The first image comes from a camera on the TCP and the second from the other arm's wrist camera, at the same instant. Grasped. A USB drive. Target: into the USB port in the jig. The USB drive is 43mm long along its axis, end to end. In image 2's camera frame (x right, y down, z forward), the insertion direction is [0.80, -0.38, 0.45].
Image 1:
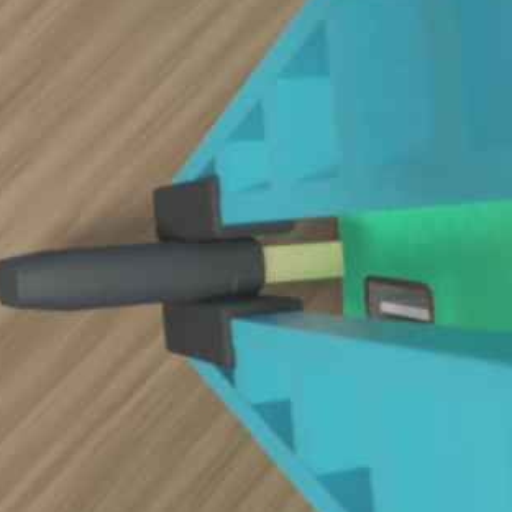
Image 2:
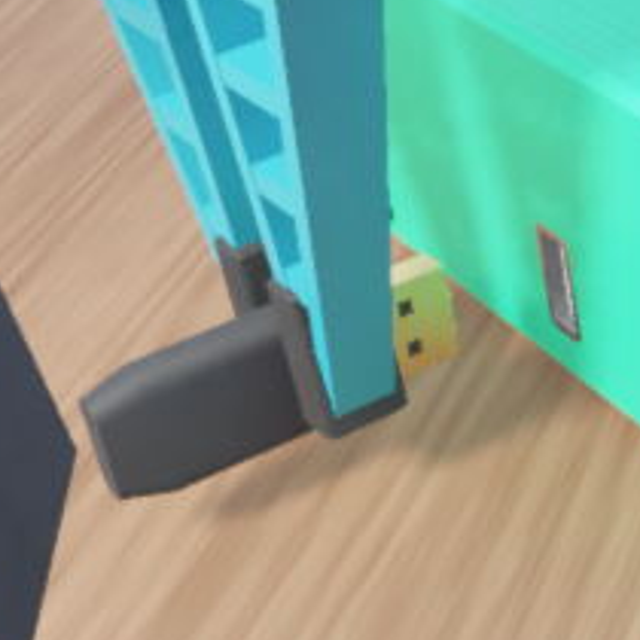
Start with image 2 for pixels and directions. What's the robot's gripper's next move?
Turn the USB drive 3.9° clockwise, as seen from its tail end. Shift the USB drive 3.4 mm down in the image and 6.3 mm closer to the camera. Then slide it straight in.

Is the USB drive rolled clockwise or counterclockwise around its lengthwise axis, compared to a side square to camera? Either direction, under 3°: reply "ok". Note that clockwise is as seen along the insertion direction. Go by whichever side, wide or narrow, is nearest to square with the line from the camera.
Clockwise
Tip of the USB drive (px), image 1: [318, 258]
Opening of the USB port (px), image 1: [397, 304]
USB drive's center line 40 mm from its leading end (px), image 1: [27, 281]
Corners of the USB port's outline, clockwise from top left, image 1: [368, 282], [427, 291], [430, 329], [370, 316]
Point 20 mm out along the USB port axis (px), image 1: [267, 319]
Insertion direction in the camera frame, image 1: [0.96, -0.05, 0.29]
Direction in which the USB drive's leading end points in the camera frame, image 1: [0.95, -0.04, 0.30]
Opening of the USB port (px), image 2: [558, 283]
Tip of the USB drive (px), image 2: [444, 302]
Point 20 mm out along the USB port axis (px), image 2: [409, 351]
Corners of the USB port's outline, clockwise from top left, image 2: [540, 230], [562, 246], [577, 336], [555, 319]
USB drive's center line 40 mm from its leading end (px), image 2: [121, 440]
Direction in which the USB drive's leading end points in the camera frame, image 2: [0.81, -0.37, 0.45]
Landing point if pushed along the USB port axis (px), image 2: [527, 265]
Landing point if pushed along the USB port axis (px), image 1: [390, 251]
